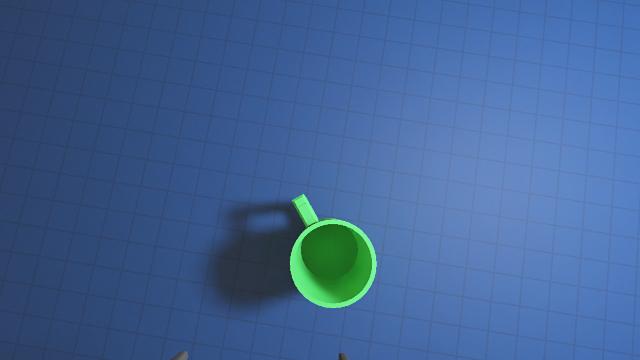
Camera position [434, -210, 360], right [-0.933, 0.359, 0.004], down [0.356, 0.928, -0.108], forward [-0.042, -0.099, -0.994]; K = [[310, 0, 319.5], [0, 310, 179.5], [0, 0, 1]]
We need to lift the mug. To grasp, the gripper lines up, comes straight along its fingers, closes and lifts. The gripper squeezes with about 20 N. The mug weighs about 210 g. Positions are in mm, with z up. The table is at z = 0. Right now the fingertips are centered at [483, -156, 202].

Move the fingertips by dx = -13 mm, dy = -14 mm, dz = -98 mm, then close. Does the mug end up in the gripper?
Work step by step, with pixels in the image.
Open fingertips: [248, 276] and [339, 277]
Their height above the table: 104 mm
Way in: clear.
Between the pads: nothing. They close 6 mm short of it.
Answer: No.

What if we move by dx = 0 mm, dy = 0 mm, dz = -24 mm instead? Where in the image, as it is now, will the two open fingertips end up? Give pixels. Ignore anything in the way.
[205, 335] and [335, 337]

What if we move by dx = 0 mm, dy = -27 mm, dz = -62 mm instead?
[213, 275] and [318, 277]
